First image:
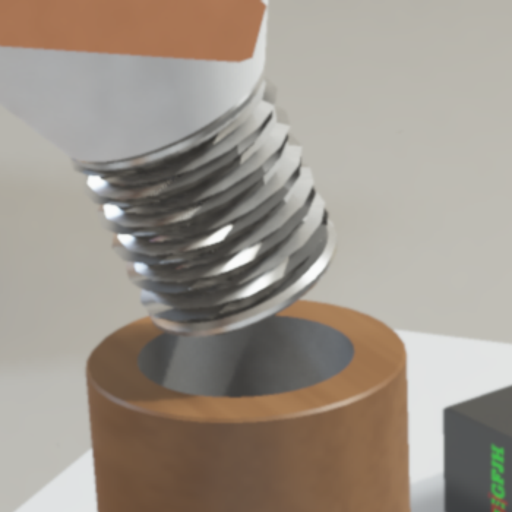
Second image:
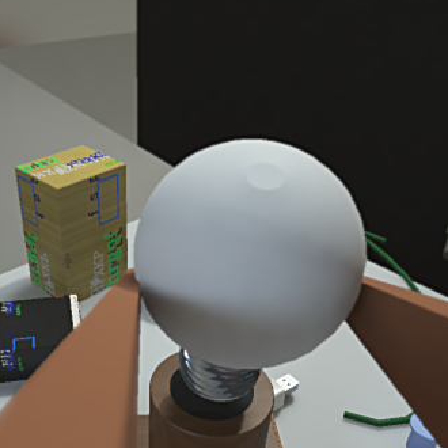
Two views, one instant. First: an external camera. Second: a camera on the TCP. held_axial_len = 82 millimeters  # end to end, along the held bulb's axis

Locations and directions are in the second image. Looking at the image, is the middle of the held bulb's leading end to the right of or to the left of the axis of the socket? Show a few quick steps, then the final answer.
Leading end at x=218, y=364, socket at x=211, y=387
Gap along the axis ≈ 10.5 mm
Pushed straight in, it lands at x=216, y=388
Its miss has a component of 4.9 px to the right
Scale that way ≈ 3.13 px/mm
Offset = 4.9 / 3.13 = 1.6 mm
So: right
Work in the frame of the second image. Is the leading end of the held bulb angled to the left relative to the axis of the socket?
yes
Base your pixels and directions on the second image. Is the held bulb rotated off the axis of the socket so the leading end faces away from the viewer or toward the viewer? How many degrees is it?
21° away
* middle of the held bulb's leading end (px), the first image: x=244, y=279
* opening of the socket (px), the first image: x=245, y=354
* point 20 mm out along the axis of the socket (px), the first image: x=237, y=202
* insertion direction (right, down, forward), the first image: [0.06, 0.92, 0.39]
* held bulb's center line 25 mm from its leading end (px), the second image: x=228, y=325
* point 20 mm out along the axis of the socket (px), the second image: x=216, y=340
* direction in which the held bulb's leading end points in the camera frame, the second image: [0.00, 0.55, 0.83]
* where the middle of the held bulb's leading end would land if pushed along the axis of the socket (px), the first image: x=249, y=358
